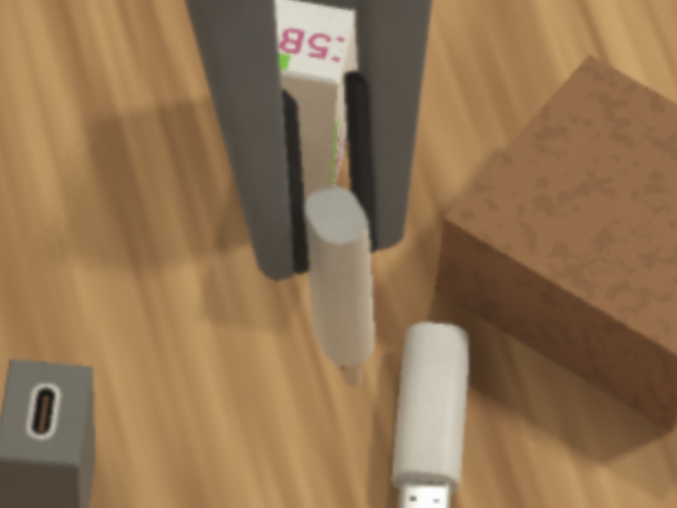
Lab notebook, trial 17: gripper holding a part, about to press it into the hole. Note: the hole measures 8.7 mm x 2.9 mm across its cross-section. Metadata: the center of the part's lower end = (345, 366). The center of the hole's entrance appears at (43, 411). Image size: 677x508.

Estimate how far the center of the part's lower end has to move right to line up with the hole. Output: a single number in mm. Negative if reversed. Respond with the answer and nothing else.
-44.8

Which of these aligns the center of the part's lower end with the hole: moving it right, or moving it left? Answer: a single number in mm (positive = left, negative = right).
+44.8

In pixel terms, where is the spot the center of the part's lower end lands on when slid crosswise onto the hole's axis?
(40, 355)

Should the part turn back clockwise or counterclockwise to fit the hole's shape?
clockwise

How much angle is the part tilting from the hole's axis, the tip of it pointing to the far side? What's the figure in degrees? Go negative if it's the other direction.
-1

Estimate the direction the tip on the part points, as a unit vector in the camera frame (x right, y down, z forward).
[0.01, 0.54, 0.84]

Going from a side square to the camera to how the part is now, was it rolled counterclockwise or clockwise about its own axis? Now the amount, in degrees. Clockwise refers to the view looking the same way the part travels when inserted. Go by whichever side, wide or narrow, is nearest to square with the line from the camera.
21 deg counterclockwise

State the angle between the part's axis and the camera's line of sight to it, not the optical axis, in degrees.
35

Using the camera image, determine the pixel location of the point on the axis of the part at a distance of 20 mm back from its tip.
(340, 284)

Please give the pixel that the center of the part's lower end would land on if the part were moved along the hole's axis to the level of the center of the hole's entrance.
(340, 421)

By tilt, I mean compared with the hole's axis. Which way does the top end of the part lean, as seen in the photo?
Left

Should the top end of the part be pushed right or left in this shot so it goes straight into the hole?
Right.

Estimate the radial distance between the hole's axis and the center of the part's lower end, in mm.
44.8
